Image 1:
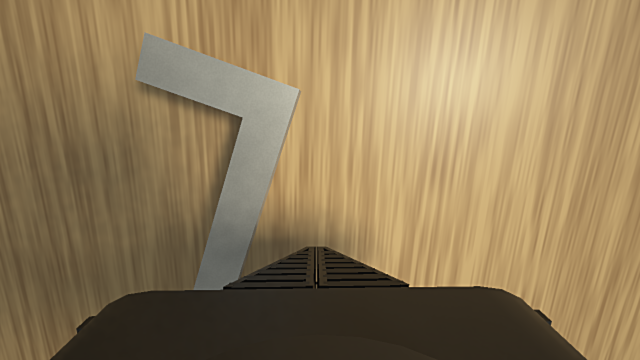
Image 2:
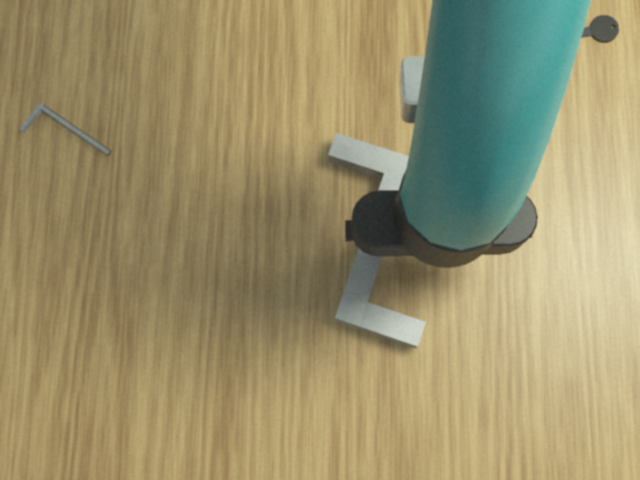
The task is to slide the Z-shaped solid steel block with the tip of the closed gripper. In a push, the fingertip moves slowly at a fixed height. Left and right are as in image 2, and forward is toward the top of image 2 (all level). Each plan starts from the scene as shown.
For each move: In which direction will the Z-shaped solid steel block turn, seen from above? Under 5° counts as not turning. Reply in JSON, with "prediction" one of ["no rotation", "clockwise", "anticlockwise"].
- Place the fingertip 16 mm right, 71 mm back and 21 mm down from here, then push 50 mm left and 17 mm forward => {"prediction": "clockwise"}
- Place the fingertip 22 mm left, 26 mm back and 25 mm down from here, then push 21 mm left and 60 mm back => {"prediction": "clockwise"}
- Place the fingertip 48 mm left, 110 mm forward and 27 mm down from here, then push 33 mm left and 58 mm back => {"prediction": "anticlockwise"}
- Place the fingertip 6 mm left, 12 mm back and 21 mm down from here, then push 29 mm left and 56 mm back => {"prediction": "clockwise"}
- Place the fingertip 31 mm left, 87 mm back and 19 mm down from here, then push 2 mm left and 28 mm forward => {"prediction": "no rotation"}
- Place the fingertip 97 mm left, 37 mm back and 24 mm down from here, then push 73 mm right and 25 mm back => {"prediction": "anticlockwise"}
